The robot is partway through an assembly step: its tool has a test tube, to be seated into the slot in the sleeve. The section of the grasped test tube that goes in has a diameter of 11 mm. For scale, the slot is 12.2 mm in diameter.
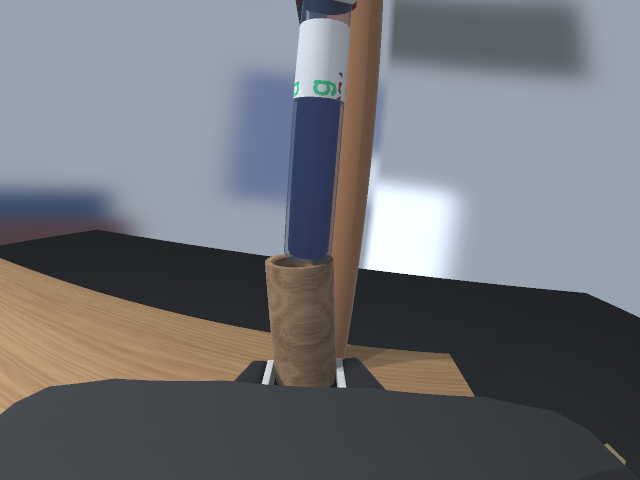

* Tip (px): (307, 256)
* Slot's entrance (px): (299, 259)
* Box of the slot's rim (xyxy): [273, 253, 325, 266]
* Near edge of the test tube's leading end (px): (307, 263)
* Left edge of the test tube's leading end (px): (286, 255)
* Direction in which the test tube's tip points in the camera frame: [-0.08, 0.96, 0.27]
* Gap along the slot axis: 0.8 mm
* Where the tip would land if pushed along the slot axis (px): (307, 260)
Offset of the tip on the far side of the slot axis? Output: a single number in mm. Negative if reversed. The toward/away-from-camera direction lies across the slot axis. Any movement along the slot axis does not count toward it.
-0.6
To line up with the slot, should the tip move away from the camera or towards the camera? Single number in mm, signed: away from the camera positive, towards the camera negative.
0.6
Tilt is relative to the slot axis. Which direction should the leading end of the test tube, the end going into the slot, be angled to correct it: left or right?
right
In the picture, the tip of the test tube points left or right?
left
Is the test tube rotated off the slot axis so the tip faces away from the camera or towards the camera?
Away
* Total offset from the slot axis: 2.0 mm
